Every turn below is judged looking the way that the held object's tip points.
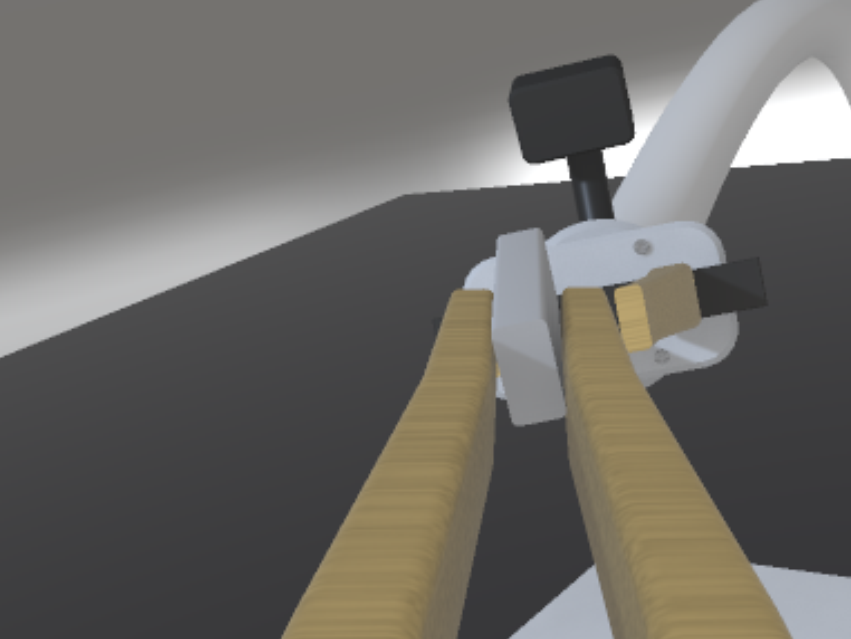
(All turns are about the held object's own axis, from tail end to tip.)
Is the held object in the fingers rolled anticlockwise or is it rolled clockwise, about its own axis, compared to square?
anticlockwise
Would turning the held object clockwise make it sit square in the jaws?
yes
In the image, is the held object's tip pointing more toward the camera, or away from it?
away
